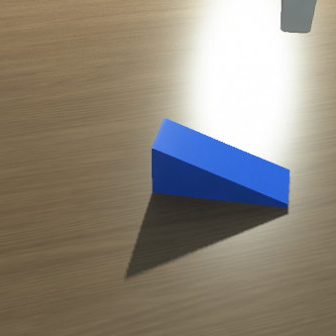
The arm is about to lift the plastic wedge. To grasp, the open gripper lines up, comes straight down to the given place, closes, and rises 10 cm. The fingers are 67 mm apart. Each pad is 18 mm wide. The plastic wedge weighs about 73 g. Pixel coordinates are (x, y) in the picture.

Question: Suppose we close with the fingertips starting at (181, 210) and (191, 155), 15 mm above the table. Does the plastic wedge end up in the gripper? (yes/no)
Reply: no
